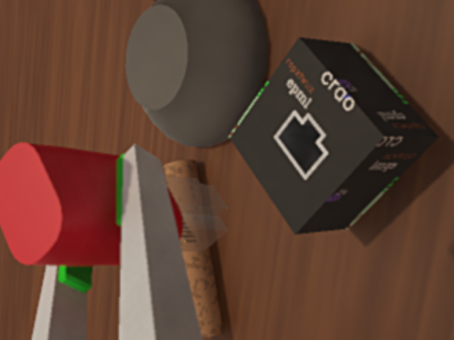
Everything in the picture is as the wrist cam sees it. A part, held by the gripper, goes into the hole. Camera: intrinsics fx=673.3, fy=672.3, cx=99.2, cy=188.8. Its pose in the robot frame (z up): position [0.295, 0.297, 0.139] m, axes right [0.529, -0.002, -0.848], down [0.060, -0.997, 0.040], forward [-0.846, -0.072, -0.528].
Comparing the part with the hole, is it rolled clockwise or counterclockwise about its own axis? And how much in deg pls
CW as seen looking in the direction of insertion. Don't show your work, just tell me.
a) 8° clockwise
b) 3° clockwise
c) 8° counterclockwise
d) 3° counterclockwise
b
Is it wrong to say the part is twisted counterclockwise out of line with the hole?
Yes
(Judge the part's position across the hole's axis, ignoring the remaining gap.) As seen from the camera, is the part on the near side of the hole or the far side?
near
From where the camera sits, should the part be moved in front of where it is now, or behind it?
behind
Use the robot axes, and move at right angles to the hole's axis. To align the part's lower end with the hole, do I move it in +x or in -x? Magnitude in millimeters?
-x, 12.9 mm
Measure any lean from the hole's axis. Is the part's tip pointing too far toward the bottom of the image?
Yes
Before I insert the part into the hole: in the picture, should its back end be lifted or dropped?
Dropped
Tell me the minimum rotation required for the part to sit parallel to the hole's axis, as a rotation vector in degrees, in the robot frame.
[7, -12, 0]
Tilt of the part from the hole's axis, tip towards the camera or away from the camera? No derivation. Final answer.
Away
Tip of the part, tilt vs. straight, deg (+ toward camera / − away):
-13°
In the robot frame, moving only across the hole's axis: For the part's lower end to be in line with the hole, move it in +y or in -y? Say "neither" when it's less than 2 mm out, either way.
+y
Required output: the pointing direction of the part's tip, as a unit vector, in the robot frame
[-0.21, -0.12, -0.97]
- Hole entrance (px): (300, 144)
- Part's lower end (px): (200, 215)
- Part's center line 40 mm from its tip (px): (28, 203)
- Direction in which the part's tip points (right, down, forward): [0.71, 0.07, 0.70]
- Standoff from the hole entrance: 40.4 mm
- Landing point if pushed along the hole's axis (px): (346, 203)
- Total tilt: 14°
